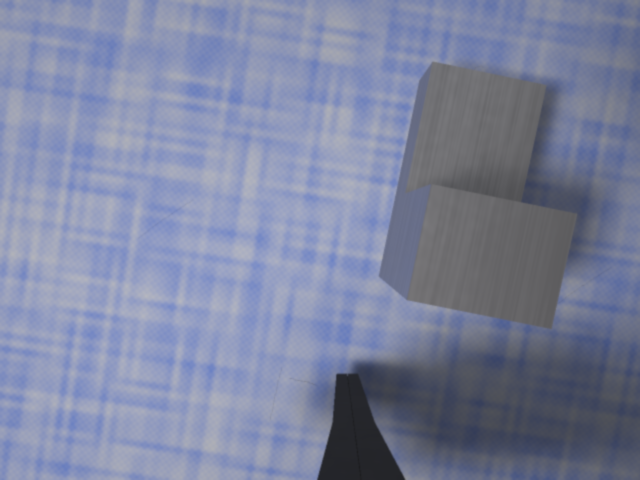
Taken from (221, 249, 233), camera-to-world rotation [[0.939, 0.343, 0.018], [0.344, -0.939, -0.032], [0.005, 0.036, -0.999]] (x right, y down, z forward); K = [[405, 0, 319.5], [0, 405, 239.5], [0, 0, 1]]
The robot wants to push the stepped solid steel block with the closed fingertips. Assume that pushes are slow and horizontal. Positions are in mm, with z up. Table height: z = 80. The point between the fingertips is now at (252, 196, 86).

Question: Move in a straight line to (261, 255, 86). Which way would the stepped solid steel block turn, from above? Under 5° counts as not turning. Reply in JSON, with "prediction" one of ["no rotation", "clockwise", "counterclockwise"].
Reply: {"prediction": "no rotation"}

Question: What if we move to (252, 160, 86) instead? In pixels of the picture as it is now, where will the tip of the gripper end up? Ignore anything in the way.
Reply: (313, 477)
